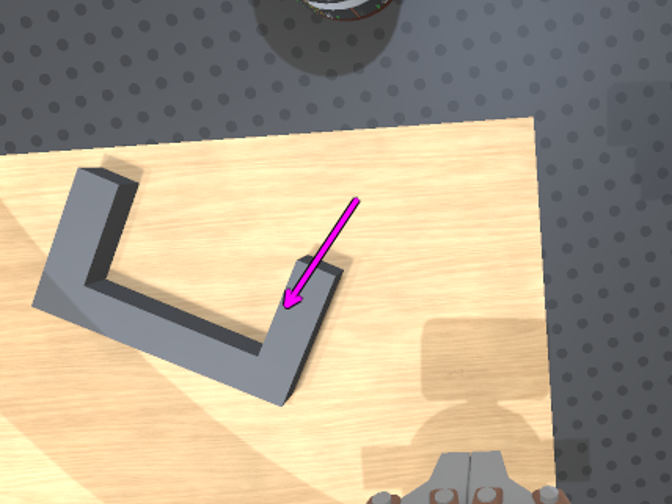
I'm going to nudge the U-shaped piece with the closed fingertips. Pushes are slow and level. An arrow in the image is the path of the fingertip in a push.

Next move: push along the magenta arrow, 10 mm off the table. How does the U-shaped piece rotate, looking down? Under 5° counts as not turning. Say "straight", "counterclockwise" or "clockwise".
clockwise
